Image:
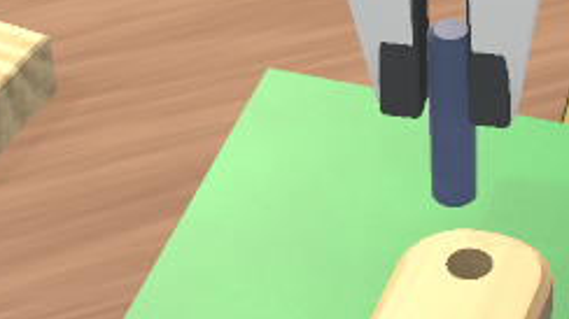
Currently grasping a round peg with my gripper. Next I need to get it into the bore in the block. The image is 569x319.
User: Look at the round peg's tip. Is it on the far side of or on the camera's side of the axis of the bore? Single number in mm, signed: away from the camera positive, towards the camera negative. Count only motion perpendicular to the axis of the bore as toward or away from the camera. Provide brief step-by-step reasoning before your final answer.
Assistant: Bottom at x=454, y=196, bore at x=469, y=263
Gap along the axis ≈ 7.9 mm
Pushed straight in, it lands at x=455, y=238
Its miss has a component of 25.8 px away from the camera
Scale that way ≈ 4.58 px/mm
Offset = 25.8 / 4.58 = 5.6 mm
Answer: 5.6
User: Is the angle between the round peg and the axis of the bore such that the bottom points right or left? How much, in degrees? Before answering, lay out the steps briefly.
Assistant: Bottom at x=454, y=196
30 mm back along its center line: x=450, y=30
If it were straight, that would be at x=451, y=30
The difference has a component of 0.8 px left
At about 7.33 px/mm, that's 0.8 / 7.33 = 0.1 mm
Its back end leans asin(0.1 / 30) = 0° that way
Answer: 0°
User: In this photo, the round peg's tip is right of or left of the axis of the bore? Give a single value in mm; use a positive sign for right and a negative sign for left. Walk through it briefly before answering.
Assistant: Bottom at x=454, y=196, bore at x=469, y=263
Gap along the axis ≈ 7.9 mm
Pushed straight in, it lands at x=455, y=238
Its miss has a component of 13.8 px left
Scale that way ≈ 6.9 px/mm
Offset = 13.8 / 6.9 = 2.0 mm
Answer: -2.0
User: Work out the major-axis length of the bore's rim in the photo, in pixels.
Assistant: 47 px
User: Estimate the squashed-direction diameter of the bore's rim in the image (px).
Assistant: 31 px
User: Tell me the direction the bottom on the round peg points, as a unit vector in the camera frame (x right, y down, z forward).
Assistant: [-0.01, 0.71, 0.71]
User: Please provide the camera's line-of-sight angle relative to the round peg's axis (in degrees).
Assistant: 49°
